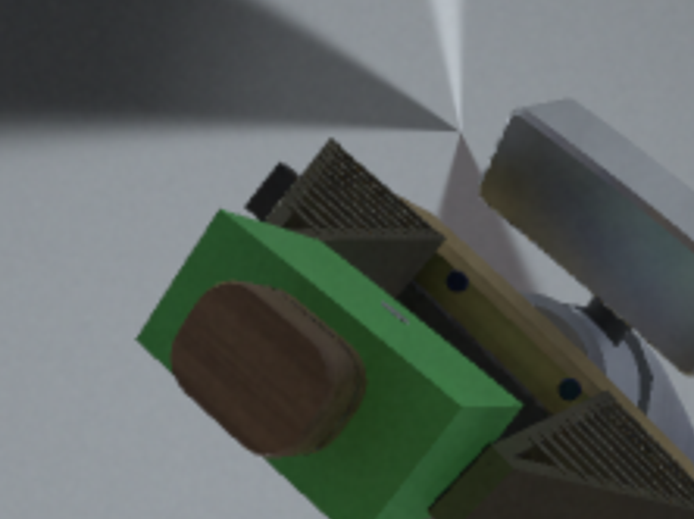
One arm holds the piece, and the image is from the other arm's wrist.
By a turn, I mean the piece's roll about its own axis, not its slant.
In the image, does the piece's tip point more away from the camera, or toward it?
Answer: Toward
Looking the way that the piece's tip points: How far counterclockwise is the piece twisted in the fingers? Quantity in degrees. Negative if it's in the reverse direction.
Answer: -5
